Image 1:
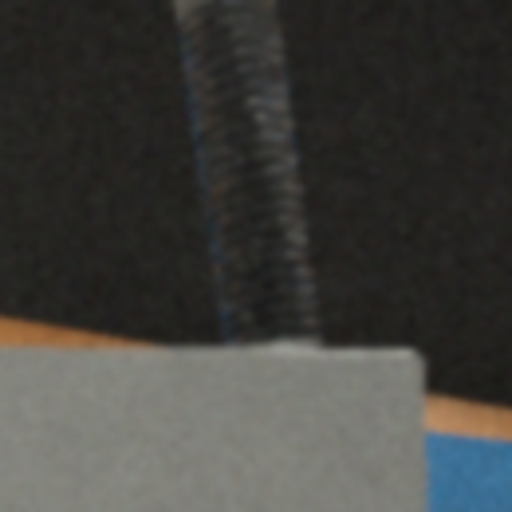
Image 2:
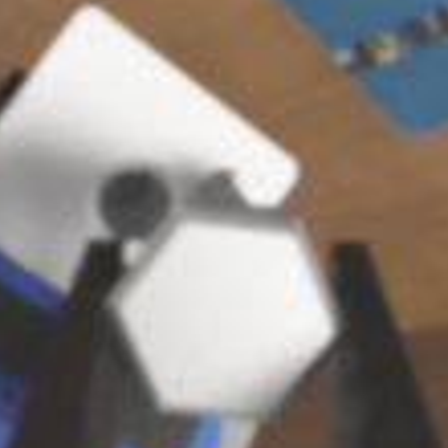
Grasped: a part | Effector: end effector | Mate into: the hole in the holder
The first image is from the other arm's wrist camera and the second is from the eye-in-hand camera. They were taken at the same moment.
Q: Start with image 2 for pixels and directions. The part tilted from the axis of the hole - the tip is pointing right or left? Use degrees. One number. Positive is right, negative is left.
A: 10

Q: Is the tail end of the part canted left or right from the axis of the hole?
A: left

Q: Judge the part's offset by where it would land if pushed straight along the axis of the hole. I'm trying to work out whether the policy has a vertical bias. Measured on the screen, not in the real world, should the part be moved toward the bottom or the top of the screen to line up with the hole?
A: Bottom

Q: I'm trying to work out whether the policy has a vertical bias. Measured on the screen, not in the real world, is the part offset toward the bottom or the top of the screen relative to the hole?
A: Top

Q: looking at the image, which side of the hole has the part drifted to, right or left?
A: right

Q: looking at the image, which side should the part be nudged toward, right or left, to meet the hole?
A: left
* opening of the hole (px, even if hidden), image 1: x=187, y=400
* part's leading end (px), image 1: x=274, y=356
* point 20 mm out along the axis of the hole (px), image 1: x=186, y=216
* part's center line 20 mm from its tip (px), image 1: x=250, y=187
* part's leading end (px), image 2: x=228, y=200
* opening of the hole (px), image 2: x=136, y=207
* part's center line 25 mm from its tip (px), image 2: x=228, y=223
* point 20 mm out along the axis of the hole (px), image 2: x=146, y=226
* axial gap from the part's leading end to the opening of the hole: 8 mm
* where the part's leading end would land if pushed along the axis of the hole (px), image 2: x=221, y=194
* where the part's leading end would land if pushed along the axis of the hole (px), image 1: x=275, y=421

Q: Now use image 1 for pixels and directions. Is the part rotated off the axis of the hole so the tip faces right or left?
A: right

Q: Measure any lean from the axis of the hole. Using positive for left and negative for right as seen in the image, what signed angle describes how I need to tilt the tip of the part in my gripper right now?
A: 7°
